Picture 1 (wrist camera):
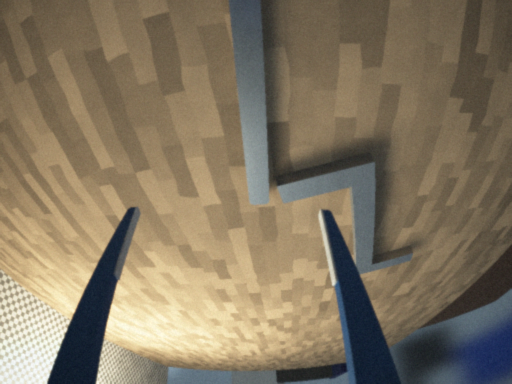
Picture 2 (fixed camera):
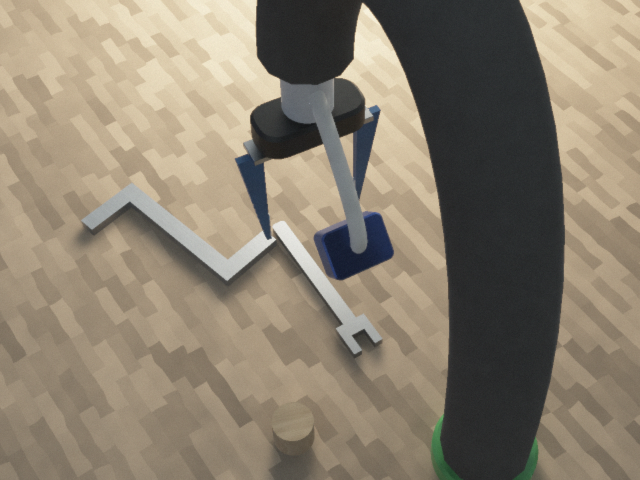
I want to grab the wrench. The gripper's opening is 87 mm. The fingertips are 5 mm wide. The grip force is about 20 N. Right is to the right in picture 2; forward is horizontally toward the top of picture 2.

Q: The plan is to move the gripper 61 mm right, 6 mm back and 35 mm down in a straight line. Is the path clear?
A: Yes.
